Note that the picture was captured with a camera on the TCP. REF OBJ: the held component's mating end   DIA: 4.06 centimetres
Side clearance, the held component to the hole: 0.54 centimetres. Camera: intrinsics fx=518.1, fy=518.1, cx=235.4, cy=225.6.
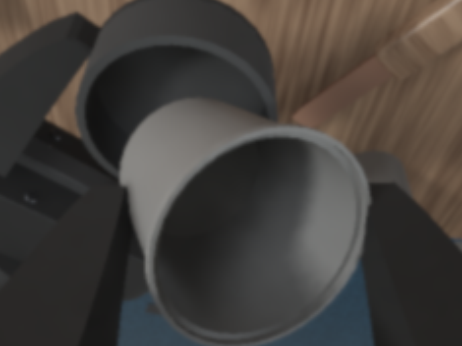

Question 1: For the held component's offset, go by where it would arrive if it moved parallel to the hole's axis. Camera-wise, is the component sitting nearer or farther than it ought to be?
farther
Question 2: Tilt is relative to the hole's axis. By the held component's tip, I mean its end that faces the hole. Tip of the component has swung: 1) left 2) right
1
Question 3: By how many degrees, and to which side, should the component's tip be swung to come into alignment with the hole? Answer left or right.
21 degrees, right
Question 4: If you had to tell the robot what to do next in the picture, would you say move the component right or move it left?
I'd say move it left.
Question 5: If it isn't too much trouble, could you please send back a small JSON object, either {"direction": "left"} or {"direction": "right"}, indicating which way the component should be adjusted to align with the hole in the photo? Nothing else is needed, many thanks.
{"direction": "left"}
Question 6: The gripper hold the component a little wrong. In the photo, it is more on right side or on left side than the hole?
Right side
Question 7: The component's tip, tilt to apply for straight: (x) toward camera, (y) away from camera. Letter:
x
